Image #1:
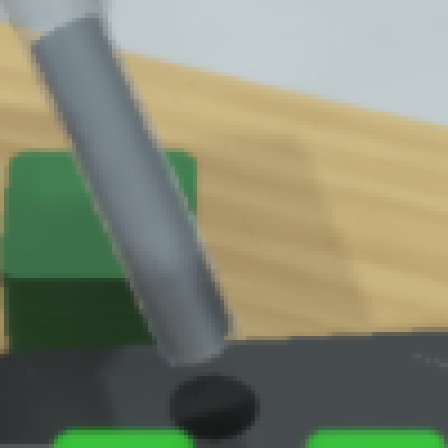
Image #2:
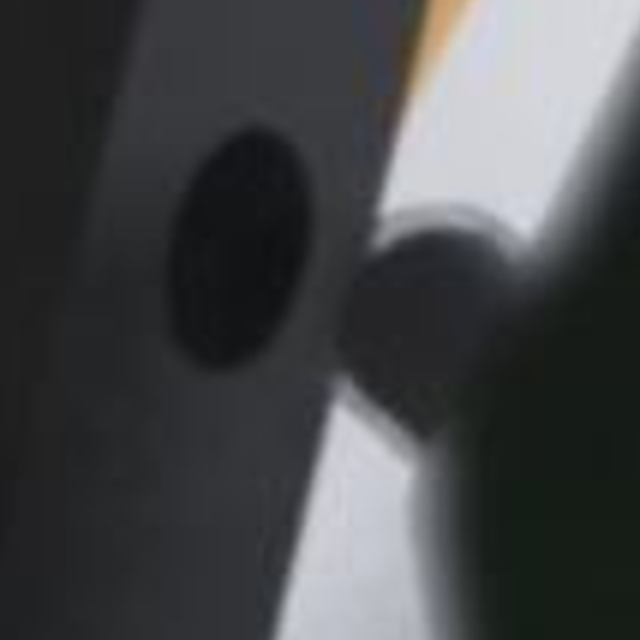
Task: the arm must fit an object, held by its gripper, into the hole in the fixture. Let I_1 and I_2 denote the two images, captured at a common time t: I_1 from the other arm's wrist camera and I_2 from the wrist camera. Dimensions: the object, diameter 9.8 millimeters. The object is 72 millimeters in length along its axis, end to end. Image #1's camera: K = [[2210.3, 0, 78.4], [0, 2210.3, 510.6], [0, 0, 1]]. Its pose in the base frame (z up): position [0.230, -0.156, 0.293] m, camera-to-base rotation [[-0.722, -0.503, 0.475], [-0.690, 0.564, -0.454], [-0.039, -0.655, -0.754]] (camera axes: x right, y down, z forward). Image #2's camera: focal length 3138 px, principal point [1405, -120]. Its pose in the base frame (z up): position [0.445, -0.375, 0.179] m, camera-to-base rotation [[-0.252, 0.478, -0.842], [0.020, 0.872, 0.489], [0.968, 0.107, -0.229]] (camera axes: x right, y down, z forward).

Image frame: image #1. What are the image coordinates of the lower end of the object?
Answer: [204, 346]
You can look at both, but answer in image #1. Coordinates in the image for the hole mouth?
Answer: [213, 407]
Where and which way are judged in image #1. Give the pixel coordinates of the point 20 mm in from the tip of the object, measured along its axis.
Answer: [137, 196]
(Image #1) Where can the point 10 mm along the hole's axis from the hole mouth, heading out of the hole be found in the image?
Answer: [214, 348]
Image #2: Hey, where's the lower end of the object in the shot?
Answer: [409, 299]
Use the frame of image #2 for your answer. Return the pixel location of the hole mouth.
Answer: [241, 249]
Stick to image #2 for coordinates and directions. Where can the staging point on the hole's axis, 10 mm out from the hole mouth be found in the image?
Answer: [446, 280]
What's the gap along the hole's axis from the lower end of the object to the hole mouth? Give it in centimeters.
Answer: 0.9 cm
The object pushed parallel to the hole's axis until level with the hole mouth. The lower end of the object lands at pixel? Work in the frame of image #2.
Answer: [220, 270]
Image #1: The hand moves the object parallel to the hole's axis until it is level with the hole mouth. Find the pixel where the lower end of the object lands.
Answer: [204, 400]
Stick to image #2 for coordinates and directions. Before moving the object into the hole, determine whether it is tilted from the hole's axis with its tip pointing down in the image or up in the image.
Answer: up
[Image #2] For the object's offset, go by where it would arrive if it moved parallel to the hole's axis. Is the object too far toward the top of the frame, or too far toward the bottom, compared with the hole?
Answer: Too far toward the bottom
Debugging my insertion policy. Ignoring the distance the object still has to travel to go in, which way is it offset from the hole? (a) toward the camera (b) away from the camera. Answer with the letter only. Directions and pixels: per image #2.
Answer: a
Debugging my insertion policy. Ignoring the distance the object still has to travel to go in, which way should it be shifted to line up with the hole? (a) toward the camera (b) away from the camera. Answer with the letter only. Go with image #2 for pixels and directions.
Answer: b
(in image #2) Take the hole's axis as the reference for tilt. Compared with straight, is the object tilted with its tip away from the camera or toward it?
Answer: It's tilted with its tip away from the camera.
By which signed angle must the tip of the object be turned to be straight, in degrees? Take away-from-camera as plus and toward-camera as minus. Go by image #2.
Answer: -26°
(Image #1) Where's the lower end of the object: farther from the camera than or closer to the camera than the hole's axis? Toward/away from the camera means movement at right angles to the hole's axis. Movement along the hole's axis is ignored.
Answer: farther
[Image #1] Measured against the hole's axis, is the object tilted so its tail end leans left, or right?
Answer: left
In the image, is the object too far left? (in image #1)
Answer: Yes
